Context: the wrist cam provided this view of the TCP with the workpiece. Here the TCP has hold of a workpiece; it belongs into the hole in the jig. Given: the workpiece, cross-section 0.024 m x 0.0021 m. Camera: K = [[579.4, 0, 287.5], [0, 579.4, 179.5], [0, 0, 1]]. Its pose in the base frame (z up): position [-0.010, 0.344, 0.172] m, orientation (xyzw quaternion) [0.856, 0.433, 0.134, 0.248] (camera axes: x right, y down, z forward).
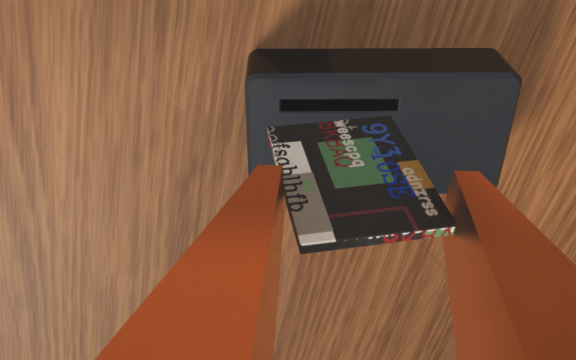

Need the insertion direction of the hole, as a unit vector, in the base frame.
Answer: [0.00, 0.00, -1.00]

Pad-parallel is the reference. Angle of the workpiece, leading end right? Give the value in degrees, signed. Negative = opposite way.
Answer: -14

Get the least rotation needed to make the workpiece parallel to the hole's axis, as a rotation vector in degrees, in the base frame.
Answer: [5, -10, 0]

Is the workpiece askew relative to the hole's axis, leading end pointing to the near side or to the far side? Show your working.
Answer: If it were straight, the workpiece would be seen about 28° from end-on
It's seen about 35° from end-on
Its tail end leans 35 - 28 = 7° to the far side, so its leading end points to the near side
Final answer: Near side

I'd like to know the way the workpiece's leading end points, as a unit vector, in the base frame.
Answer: [-0.17, -0.08, -0.98]

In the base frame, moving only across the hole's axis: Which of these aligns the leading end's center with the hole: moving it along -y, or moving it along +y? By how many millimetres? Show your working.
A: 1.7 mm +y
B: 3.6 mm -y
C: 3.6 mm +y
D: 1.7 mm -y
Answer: Move right ≈ 2.7 mm, along [0.41, 0.91, 0.00]
Move to the far side ≈ 1.9 mm, along [0.91, -0.41, 0.00]
y: 2.7 × 0.91 + 1.9 × -0.41 = 1.7 mm
Final answer: A

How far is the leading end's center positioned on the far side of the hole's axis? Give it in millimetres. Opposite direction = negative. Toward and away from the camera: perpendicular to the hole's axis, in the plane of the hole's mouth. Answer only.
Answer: -1.9

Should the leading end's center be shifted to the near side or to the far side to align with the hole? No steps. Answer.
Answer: Far side

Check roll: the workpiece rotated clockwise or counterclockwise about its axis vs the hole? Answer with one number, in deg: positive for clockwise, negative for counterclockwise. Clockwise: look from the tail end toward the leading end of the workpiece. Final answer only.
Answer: 0

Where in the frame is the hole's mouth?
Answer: [339, 105]

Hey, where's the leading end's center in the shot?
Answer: [329, 125]

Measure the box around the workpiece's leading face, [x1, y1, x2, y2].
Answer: [267, 115, 390, 135]

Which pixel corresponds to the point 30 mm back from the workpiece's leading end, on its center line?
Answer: [376, 231]

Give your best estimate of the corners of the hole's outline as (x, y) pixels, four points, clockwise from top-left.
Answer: [280, 100], [399, 99], [398, 111], [280, 111]

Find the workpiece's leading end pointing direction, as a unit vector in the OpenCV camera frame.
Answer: [-0.18, -0.60, 0.78]

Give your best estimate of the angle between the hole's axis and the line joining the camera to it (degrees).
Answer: 26 degrees

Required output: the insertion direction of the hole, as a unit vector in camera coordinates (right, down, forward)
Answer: [-0.01, -0.54, 0.84]

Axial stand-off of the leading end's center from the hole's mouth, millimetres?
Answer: 11.3 mm

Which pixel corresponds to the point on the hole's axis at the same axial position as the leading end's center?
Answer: [345, 131]

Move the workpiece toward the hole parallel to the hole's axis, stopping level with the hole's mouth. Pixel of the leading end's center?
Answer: [325, 100]

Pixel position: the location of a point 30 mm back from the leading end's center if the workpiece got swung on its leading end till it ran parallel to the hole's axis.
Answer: [344, 219]
